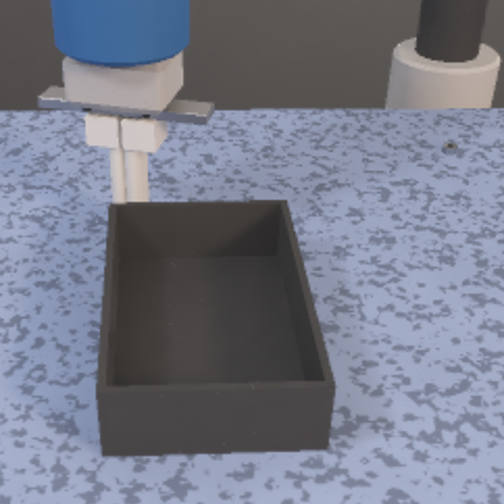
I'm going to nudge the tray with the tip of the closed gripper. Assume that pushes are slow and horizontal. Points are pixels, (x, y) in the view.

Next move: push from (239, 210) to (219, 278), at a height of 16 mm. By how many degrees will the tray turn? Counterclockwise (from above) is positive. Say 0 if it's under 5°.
0
